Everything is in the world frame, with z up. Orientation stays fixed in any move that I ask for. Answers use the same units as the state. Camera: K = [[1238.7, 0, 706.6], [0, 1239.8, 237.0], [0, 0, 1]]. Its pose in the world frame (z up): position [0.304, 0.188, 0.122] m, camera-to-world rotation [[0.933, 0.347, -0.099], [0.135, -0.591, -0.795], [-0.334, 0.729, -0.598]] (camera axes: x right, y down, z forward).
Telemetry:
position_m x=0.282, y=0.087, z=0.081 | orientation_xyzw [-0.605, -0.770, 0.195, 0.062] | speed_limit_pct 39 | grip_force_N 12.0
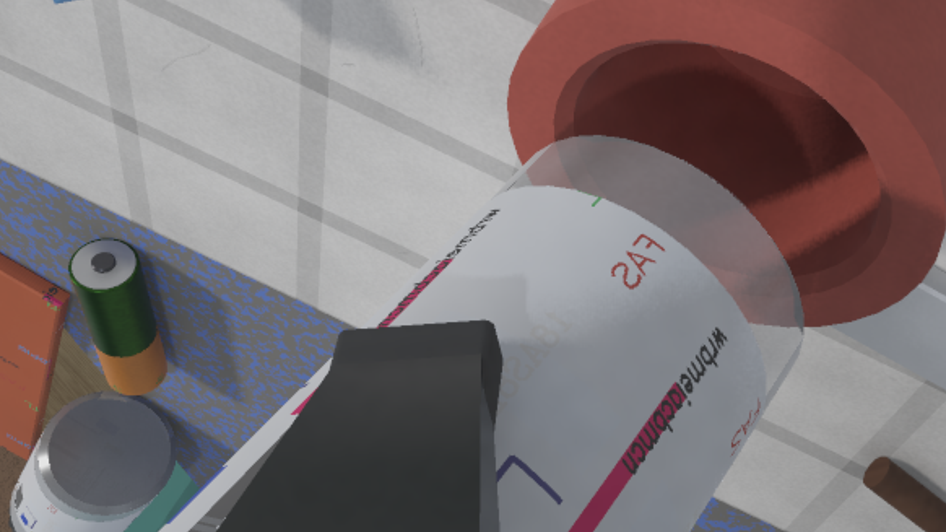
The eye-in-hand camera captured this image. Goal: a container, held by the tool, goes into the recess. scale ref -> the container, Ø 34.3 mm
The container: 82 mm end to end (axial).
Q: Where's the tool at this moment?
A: x=0.282, y=0.087, z=0.081
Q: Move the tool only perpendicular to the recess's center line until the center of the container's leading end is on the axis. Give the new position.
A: x=0.284, y=0.088, z=0.081
